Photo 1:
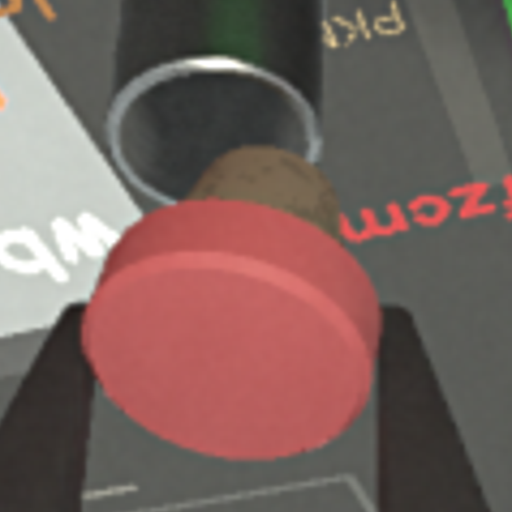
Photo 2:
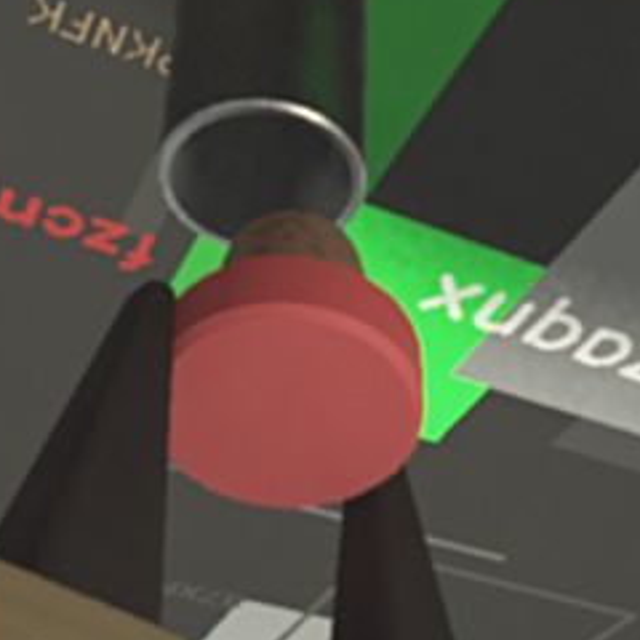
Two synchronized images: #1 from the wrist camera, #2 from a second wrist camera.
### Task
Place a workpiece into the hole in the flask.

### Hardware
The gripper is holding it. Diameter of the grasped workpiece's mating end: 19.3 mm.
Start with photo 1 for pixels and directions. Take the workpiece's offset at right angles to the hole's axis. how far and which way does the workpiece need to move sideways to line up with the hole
6 mm left

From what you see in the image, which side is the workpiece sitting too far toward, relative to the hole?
The right

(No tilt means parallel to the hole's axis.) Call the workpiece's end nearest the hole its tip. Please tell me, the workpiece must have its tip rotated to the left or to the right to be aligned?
To the left.

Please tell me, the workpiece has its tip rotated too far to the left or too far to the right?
Too far to the right.

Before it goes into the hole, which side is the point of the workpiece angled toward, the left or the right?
It's angled toward the right.

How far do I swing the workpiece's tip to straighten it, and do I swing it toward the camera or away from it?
7°, toward the camera
